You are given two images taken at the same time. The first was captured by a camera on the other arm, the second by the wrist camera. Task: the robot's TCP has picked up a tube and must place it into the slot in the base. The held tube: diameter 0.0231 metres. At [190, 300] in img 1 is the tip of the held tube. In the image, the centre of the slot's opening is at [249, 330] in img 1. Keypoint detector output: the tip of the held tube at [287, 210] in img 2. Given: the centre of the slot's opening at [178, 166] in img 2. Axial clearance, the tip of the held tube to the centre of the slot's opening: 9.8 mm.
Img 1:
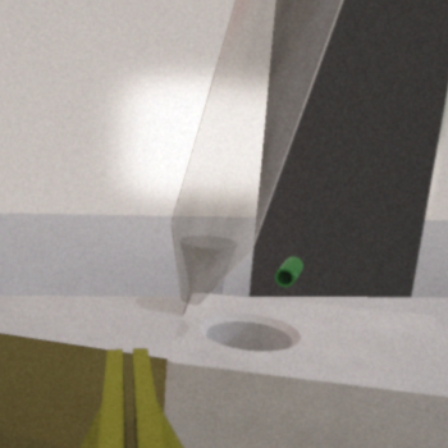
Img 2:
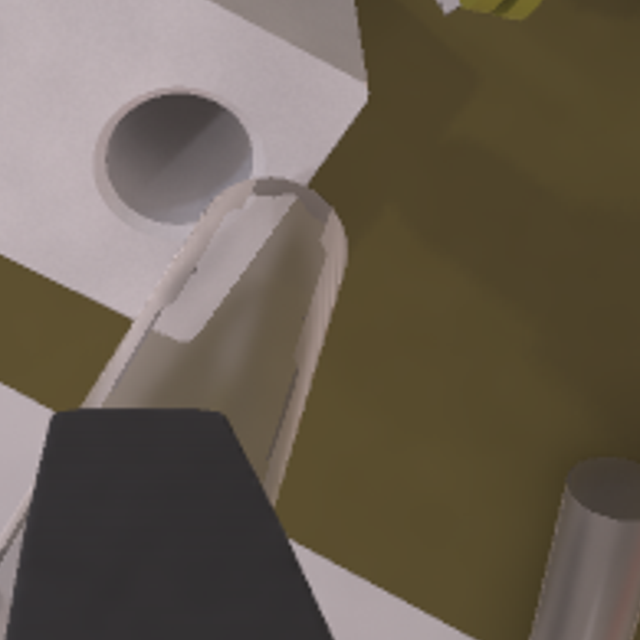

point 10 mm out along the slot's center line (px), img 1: [252, 298]
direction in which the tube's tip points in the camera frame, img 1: [-0.24, 0.89, 0.40]
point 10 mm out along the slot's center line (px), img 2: [175, 194]
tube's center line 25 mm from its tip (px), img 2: [264, 260]
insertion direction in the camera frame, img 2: [0.14, -0.60, 0.79]
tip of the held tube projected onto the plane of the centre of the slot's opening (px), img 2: [286, 182]
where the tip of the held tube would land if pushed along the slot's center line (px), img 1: [188, 332]
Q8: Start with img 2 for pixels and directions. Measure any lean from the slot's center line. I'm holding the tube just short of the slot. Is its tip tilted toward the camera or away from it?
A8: Away from the camera.
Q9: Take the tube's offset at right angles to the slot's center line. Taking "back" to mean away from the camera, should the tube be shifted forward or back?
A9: forward
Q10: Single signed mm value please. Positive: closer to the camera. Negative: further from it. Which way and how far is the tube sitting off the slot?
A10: -3.1
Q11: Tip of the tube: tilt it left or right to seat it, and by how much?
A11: Left by 9°
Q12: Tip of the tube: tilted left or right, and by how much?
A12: Right by 9°
